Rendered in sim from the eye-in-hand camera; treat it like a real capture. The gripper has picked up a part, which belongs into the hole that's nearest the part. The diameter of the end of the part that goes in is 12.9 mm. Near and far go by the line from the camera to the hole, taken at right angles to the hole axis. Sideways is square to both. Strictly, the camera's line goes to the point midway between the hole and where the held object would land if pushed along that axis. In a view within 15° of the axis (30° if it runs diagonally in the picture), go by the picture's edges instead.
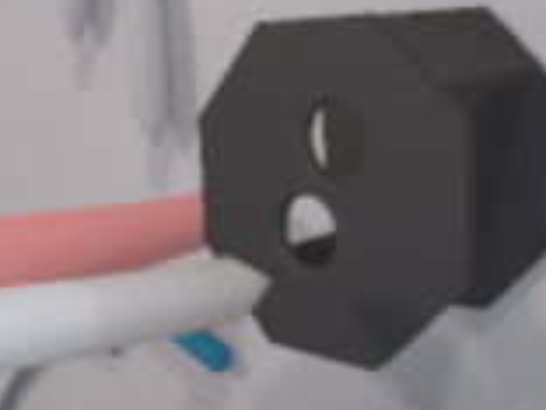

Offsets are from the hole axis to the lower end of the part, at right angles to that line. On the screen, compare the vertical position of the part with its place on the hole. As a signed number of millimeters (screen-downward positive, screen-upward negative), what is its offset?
+7.1 mm

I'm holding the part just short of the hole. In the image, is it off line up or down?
down

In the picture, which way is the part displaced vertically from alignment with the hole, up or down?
Down

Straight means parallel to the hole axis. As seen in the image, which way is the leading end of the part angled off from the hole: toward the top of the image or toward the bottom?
bottom

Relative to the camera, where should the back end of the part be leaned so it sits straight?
Away from the camera
